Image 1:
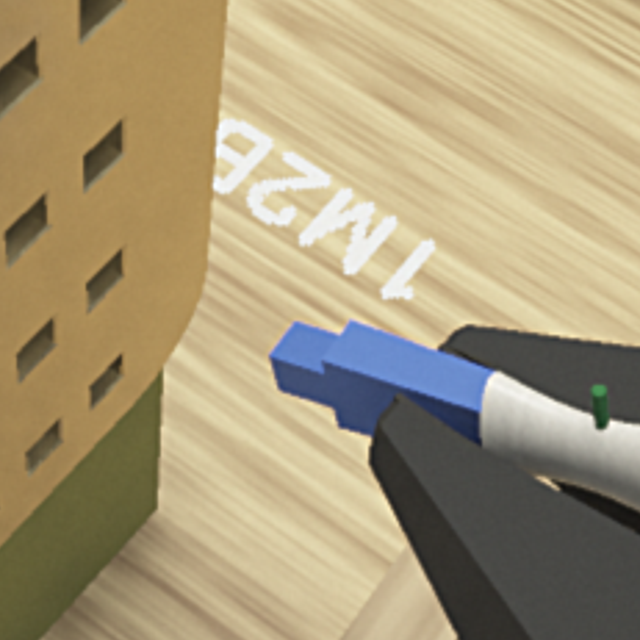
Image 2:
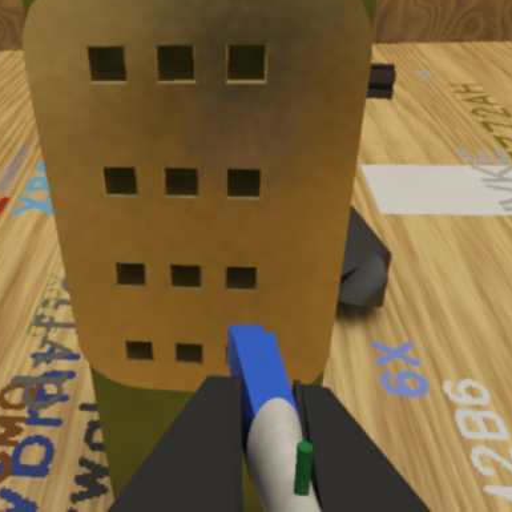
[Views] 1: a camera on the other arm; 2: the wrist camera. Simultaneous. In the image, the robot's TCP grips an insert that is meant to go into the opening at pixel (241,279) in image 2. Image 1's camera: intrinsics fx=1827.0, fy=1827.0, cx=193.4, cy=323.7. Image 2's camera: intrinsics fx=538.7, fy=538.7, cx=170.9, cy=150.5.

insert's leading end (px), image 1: (285,355)
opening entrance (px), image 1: (106,279)
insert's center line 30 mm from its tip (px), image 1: (575,447)
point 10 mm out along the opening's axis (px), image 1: (181,332)
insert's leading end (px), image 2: (244,339)
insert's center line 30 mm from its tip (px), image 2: (290,508)
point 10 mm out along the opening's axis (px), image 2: (242,319)
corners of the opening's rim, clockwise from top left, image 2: (226,267), (257,268), (256,290), (226,289)
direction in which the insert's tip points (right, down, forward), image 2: [-0.01, -0.17, 0.98]
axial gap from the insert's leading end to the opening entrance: 22 mm
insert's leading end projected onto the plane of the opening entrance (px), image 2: (242,241)
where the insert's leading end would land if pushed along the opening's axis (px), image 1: (105,230)

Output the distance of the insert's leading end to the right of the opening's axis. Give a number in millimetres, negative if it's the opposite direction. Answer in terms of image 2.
0

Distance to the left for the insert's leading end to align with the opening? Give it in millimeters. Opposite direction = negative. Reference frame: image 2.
0

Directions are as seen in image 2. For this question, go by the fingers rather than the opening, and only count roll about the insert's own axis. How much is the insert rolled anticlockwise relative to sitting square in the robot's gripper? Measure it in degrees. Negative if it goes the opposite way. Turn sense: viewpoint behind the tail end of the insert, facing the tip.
1

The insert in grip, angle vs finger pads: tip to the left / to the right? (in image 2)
left

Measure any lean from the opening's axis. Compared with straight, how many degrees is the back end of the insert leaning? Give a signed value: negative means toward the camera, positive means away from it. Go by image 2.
-20°

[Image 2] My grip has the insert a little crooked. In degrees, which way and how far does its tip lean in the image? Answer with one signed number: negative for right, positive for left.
8°

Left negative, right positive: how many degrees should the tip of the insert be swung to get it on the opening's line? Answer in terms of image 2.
8°

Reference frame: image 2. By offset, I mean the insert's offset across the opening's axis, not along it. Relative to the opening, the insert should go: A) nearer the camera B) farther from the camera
B

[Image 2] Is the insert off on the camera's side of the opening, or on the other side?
the camera's side

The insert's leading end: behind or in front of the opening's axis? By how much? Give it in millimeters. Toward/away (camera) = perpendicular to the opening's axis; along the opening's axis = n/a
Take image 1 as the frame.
in front, 8 mm

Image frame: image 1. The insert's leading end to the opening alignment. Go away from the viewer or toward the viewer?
away
